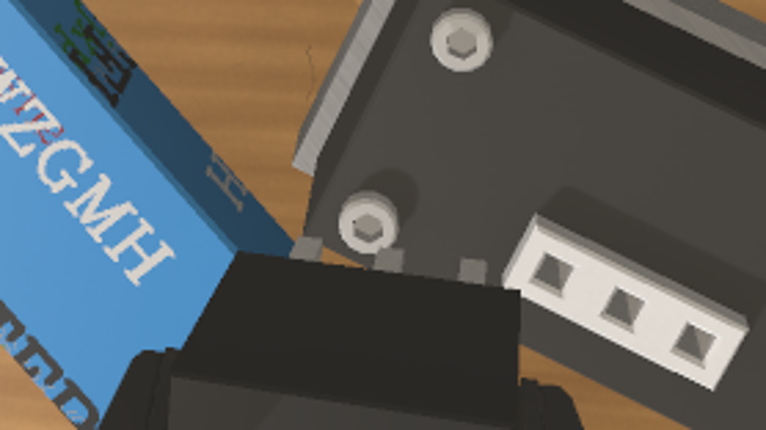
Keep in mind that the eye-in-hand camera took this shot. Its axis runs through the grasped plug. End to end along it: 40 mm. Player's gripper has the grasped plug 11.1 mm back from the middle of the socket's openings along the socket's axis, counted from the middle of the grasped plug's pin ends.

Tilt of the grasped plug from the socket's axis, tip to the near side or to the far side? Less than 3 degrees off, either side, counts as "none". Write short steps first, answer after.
If it were straight, the grasped plug would be seen about 31° from end-on
It's seen about 20° from end-on
Its back end leans 31 - 20 = 11° to the near side, so its tip points to the far side
=> Far side
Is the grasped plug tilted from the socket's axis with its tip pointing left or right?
Right
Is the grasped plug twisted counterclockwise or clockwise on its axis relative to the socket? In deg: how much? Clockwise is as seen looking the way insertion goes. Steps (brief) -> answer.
Across its tip, its midline runs from (297, 248) to (486, 274)
Matched to the socket, that would run from (306, 213) to (476, 310)
So it's rolled about 22° counterclockwise
=> Counterclockwise, 22 degrees
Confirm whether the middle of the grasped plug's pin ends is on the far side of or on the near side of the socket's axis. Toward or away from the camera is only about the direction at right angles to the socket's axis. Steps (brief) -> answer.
Tip at (390, 261), socket at (625, 309)
Gap along the axis ≈ 11.1 mm
Pushed straight in, it lands at (395, 201)
Its miss has a component of 107.9 px to the near side
Scale that way ≈ 9.03 px/mm
Offset = 107.9 / 9.03 = 11.9 mm
=> Near side
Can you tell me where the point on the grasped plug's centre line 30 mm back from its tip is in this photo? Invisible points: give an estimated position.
(352, 398)
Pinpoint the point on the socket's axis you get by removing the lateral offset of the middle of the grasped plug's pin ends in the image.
(638, 378)
